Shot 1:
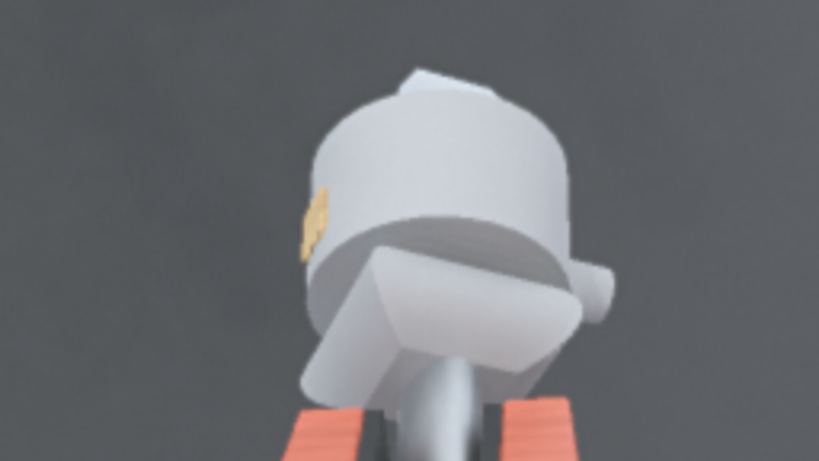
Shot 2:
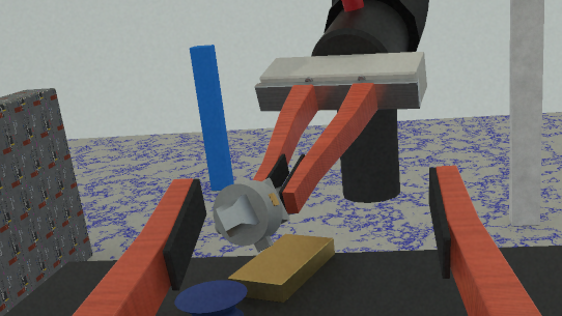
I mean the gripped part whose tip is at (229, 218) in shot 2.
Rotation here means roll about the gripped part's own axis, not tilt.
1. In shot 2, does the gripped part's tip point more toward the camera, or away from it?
Toward

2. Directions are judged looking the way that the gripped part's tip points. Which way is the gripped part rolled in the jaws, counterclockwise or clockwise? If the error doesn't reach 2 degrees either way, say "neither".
Clockwise
